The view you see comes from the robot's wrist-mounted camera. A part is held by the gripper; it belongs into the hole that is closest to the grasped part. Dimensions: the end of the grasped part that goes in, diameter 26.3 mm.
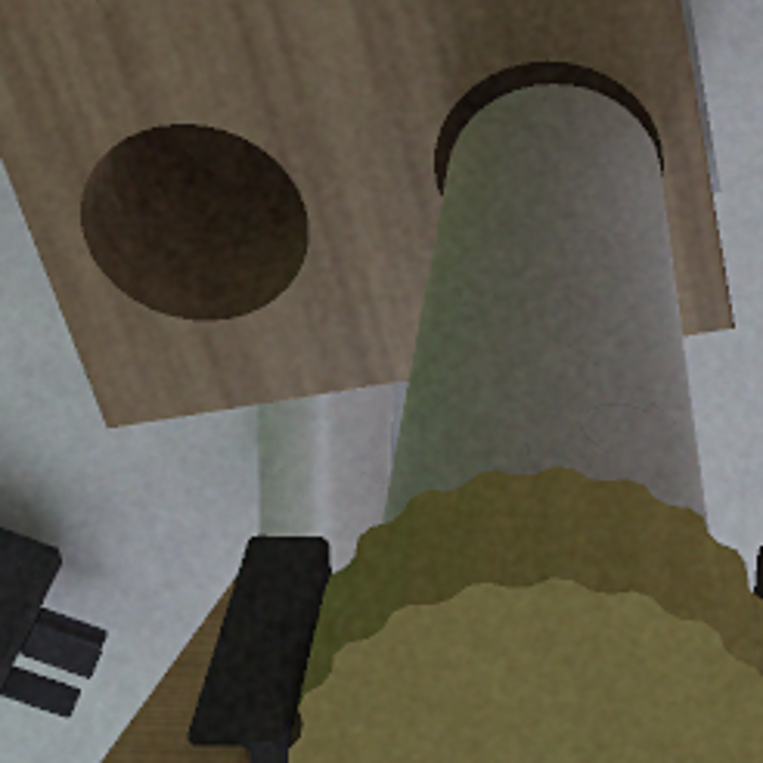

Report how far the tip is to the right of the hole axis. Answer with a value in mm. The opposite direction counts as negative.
+0.7

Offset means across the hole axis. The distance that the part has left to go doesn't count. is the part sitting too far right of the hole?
yes

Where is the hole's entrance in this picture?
(549, 166)

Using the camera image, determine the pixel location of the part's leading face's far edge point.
(551, 259)

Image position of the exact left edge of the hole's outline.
(434, 163)

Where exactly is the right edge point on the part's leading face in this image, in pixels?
(649, 179)

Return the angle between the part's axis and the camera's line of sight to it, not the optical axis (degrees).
29°

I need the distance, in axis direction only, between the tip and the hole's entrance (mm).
2.1 mm

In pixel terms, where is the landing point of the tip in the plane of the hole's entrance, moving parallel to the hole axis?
(554, 169)

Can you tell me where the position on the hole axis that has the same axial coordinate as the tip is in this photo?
(548, 174)
